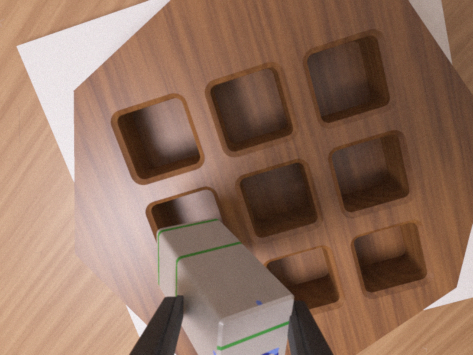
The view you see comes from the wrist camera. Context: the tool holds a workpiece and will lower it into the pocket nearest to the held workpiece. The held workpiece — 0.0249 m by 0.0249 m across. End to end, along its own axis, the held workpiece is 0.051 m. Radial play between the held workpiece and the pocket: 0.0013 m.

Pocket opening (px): [190, 228]
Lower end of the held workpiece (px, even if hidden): [187, 249]
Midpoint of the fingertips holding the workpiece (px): [234, 307]
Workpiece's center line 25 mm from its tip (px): [215, 287]
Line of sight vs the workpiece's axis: 40°
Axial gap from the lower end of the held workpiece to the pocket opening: 13.6 mm
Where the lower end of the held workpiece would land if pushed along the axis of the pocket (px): [191, 236]
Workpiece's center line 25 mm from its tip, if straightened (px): [176, 281]
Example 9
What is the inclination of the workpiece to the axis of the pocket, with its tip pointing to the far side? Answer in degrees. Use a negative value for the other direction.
0
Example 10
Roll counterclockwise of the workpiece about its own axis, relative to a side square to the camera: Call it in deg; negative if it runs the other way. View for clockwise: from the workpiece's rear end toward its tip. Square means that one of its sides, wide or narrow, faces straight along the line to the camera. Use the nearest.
-31
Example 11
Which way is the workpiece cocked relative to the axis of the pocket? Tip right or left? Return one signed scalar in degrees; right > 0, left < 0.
-32
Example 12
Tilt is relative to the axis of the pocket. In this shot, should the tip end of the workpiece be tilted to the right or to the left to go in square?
It should be tilted to the right.
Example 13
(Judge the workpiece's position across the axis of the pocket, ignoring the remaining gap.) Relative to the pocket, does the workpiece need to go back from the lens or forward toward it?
Forward toward the lens, 3.0 mm.
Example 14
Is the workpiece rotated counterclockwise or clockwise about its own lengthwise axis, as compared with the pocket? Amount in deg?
19° clockwise
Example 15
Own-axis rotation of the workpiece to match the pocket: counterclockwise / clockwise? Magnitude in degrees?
19° counterclockwise
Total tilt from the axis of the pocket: 32°
